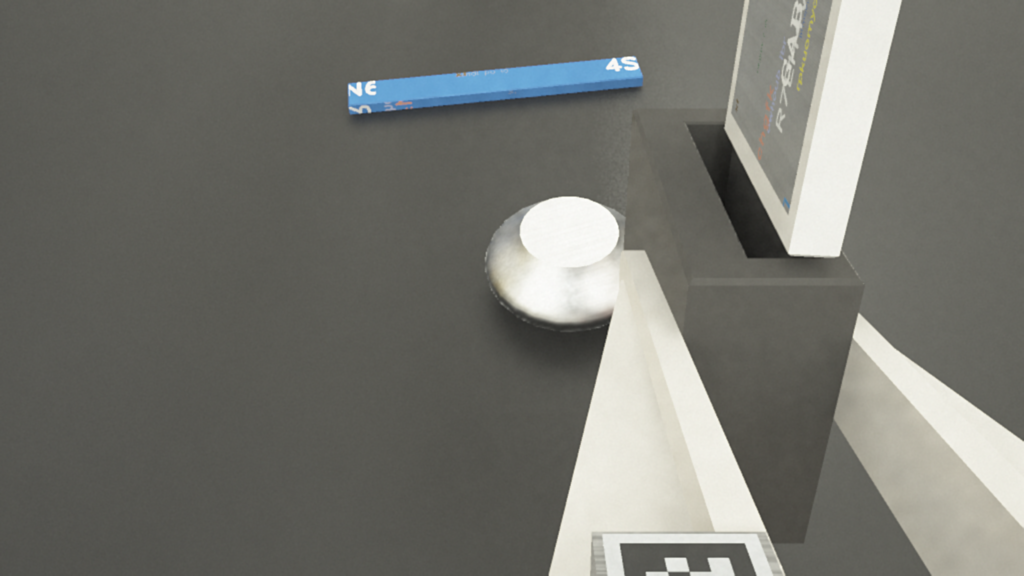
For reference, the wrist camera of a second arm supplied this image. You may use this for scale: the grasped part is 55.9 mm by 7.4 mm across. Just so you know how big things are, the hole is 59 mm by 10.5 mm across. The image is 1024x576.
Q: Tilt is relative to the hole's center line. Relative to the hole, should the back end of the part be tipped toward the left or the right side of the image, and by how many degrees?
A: Toward the left side, 2 degrees

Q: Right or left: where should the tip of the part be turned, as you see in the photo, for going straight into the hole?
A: right

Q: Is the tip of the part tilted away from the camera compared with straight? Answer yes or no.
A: no

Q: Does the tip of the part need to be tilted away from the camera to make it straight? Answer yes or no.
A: yes

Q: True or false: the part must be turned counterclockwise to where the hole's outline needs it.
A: True

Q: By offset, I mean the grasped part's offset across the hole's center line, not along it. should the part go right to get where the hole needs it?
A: no

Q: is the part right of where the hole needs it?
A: yes

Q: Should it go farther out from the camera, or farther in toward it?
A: Farther out from the camera, 5 mm.

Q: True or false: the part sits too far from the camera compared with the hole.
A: False

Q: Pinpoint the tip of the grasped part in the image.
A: [771, 185]

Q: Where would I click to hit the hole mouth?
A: [741, 178]

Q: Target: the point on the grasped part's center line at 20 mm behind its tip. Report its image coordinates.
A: [793, 71]

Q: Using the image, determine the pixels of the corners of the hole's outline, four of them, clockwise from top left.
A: [686, 122], [735, 122], [816, 256], [748, 256]

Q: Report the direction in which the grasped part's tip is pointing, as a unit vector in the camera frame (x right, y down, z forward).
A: [-0.04, 0.87, 0.49]

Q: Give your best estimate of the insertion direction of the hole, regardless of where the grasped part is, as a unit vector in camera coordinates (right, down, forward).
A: [0.00, 0.86, 0.52]

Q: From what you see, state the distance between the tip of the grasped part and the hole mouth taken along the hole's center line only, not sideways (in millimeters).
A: 2

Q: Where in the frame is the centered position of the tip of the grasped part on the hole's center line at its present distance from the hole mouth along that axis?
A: [742, 169]

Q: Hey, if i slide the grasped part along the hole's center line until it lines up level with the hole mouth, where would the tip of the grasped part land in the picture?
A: [770, 194]

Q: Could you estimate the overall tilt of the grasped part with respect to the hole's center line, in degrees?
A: 3
